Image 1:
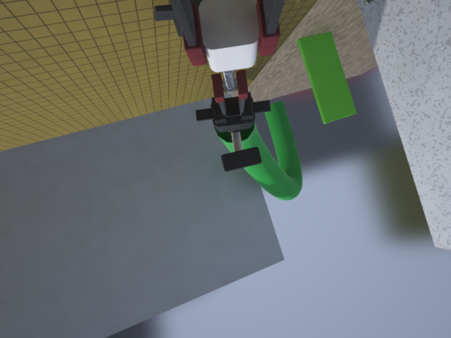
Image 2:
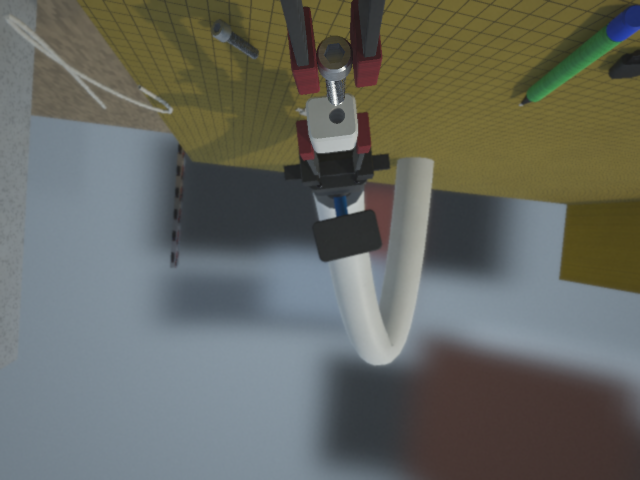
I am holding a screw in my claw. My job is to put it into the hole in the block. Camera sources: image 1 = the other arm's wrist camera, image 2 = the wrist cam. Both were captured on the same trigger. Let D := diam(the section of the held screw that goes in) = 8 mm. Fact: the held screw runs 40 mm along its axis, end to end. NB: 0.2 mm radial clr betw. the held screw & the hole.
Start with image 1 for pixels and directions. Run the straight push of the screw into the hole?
Yes. It's lined up and straight, so guide it straight in.
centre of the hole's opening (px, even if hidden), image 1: x=226, y=50
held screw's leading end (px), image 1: x=228, y=68
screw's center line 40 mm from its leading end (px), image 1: x=230, y=86
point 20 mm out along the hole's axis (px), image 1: x=227, y=64
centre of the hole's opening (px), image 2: x=336, y=115
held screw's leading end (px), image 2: x=336, y=96
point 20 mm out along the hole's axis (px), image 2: x=336, y=102
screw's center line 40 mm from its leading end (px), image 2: x=334, y=53
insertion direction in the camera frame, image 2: [0.06, -0.04, 1.00]
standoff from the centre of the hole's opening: 27 mm
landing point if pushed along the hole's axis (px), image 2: x=337, y=115
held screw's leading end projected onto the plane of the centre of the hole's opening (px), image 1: x=226, y=50
